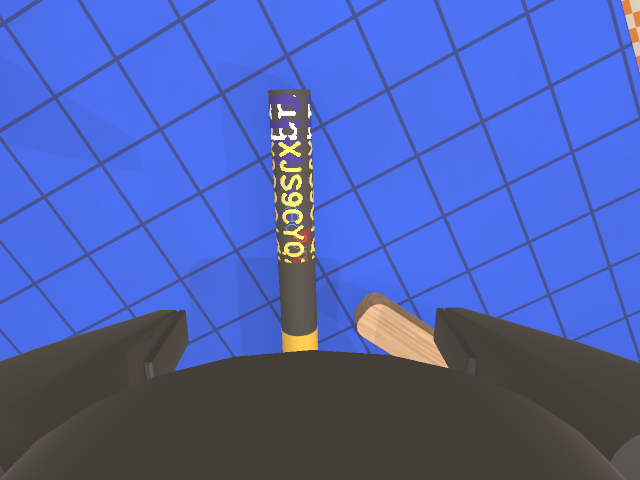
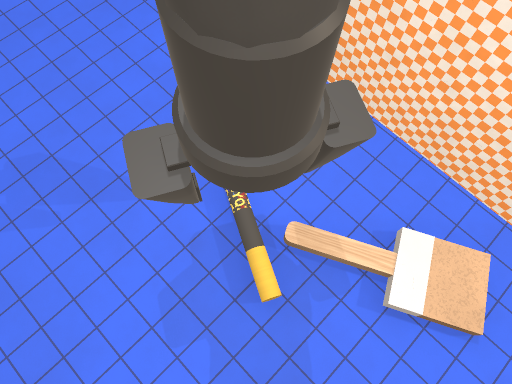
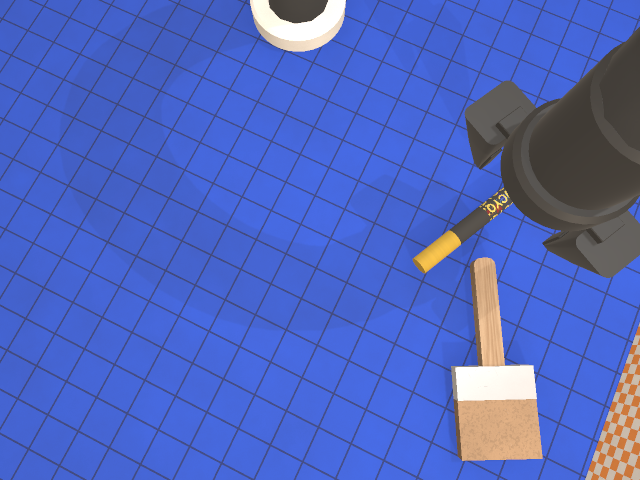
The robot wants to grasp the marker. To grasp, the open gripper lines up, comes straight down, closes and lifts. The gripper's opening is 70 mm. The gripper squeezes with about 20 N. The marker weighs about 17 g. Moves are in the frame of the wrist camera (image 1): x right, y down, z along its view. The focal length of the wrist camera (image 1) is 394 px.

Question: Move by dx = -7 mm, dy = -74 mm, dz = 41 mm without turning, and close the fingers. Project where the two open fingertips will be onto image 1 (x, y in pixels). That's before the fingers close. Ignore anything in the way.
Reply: (205, 111) and (386, 111)

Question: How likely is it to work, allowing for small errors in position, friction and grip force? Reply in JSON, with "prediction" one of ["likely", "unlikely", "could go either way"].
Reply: {"prediction": "likely"}

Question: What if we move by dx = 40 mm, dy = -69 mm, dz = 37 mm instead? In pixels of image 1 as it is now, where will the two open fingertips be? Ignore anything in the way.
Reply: (327, 121) and (512, 122)
